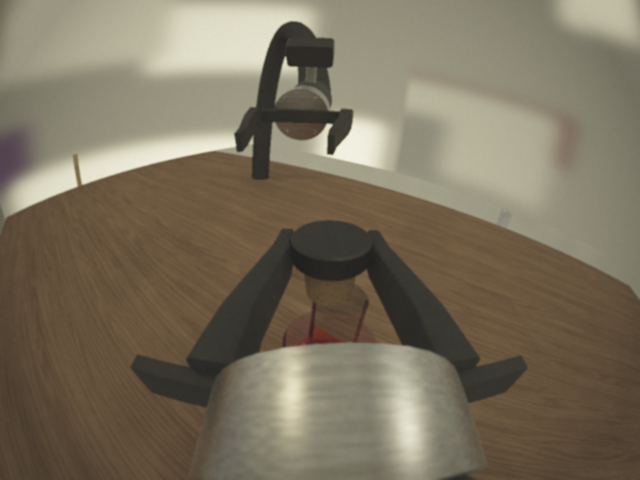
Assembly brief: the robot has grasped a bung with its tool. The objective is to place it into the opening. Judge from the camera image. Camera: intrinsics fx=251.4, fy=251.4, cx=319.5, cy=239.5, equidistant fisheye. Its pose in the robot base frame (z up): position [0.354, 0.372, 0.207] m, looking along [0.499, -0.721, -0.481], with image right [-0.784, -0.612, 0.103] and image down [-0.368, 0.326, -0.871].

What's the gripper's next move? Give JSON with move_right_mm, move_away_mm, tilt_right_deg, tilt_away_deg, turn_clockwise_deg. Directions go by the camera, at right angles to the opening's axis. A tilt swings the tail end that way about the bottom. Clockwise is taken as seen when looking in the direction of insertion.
{"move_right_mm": 7.0, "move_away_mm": -1.8, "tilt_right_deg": 5, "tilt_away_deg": 1, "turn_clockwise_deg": 0}
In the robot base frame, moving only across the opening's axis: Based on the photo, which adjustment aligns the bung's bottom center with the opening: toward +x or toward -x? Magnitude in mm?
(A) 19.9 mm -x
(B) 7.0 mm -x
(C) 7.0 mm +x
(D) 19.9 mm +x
B
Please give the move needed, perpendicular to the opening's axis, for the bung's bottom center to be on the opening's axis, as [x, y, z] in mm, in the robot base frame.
[-7.0, -1.7, 0.0]
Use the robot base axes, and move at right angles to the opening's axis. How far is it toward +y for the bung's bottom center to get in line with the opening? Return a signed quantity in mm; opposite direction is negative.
-1.7
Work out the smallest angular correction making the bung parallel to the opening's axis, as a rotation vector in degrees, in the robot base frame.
[3, -4, 0]
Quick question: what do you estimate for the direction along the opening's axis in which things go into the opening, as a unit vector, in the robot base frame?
[0.00, 0.00, -1.00]
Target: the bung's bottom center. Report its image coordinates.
(329, 290)
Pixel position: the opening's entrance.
(341, 296)
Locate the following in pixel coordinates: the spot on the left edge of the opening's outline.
(316, 291)
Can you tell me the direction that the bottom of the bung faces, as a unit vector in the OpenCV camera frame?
[-0.02, 0.87, 0.49]
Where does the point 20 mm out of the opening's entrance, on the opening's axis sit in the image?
(347, 265)
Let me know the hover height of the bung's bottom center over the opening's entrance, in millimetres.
1.2 mm
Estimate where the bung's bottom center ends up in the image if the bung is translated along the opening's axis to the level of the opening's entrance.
(328, 292)
